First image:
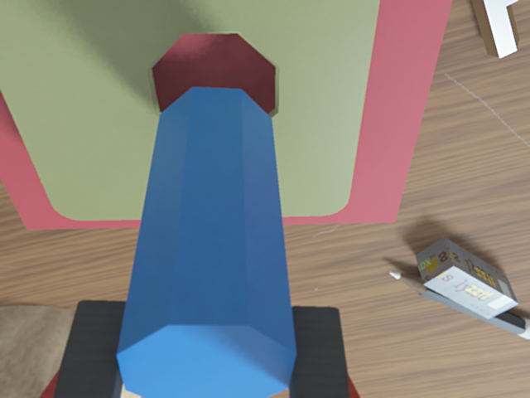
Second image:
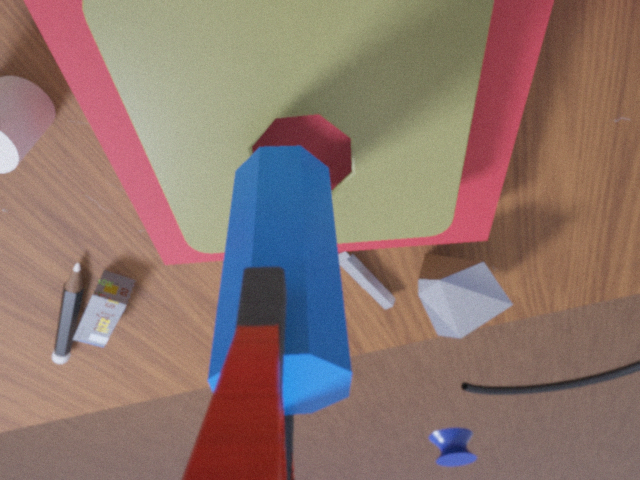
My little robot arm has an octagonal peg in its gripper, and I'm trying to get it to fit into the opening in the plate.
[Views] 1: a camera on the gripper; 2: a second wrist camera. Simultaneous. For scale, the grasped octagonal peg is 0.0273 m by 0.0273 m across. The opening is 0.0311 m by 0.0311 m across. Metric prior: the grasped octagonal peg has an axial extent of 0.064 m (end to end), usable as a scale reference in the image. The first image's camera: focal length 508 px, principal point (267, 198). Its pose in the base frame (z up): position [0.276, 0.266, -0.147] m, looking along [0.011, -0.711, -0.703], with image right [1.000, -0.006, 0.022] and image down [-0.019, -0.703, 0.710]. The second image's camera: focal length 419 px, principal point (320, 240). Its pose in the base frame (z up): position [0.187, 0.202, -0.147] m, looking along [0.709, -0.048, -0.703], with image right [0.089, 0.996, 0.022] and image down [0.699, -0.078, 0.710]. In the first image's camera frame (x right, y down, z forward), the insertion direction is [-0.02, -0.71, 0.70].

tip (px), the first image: (216, 135)
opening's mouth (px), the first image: (215, 91)
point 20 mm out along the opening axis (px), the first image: (210, 140)
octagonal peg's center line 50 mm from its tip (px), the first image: (210, 300)
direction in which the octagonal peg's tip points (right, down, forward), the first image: [-0.05, -0.69, 0.72]
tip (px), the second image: (283, 184)
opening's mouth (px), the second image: (303, 161)
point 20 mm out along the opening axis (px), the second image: (302, 202)
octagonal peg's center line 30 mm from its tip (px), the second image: (282, 259)
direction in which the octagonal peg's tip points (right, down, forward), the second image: [-0.06, -0.73, 0.68]
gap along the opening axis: 10.6 mm
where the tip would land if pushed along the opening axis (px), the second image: (284, 164)
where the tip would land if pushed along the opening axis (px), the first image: (218, 110)
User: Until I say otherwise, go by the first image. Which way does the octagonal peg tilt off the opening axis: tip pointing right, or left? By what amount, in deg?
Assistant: left, 1°
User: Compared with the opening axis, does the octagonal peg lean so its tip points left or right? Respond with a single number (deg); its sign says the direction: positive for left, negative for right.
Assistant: 1
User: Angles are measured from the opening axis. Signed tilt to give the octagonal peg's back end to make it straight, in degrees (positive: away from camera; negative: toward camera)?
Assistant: +2°
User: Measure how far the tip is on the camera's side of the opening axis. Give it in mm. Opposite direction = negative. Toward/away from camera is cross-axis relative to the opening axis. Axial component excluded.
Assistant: -5.9
